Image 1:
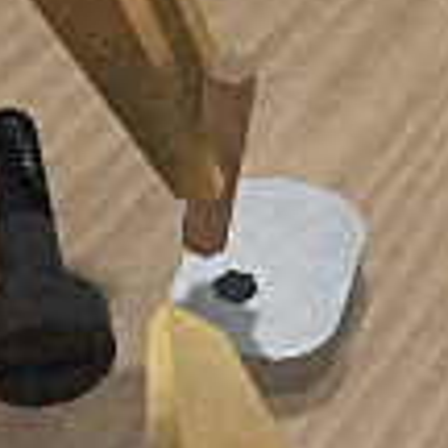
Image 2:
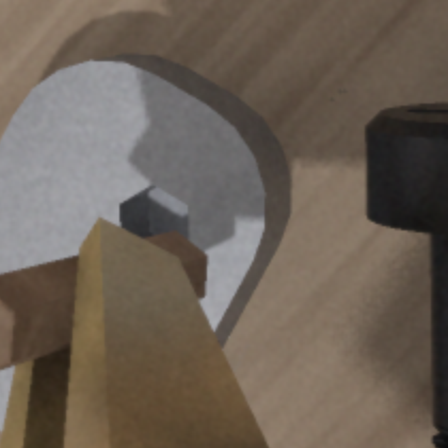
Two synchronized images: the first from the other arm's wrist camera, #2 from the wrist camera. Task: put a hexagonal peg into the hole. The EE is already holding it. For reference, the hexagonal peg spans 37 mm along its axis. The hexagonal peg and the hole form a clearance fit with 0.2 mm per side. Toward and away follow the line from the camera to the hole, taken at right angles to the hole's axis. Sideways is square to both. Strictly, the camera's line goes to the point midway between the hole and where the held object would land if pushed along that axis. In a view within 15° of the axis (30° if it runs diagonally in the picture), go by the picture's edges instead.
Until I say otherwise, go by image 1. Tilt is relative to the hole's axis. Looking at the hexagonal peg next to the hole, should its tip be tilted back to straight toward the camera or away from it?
Its tip should be tilted back toward the camera.

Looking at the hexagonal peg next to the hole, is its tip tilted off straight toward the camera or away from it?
Its tip is tilted off away from the camera.

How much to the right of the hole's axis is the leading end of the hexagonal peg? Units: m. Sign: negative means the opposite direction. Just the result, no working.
-0.0053

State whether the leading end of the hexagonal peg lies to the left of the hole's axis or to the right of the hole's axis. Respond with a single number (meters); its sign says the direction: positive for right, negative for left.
-0.0053

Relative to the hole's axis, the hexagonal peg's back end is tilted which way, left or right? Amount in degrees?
right, 6°

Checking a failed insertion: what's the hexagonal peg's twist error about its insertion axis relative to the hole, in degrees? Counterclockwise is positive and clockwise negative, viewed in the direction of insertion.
-5°

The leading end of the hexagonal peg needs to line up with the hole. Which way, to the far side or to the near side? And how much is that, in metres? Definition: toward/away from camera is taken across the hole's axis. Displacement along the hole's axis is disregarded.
near side, 0.0014 m

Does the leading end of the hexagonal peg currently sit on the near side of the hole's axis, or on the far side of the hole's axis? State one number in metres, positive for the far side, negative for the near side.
0.0014
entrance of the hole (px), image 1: (235, 286)
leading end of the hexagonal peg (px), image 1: (203, 241)
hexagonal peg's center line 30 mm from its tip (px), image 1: (226, 102)
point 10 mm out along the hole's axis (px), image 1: (237, 244)
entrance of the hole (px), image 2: (154, 225)
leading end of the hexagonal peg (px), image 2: (173, 271)
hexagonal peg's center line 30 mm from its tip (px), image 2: (16, 317)
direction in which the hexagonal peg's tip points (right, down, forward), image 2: [0.45, -0.01, 0.89]
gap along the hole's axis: 0.0088 m
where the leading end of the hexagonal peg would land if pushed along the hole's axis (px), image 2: (203, 255)
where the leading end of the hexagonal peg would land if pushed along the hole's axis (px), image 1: (202, 279)

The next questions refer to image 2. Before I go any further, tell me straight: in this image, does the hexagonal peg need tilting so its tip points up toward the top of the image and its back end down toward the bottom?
Yes
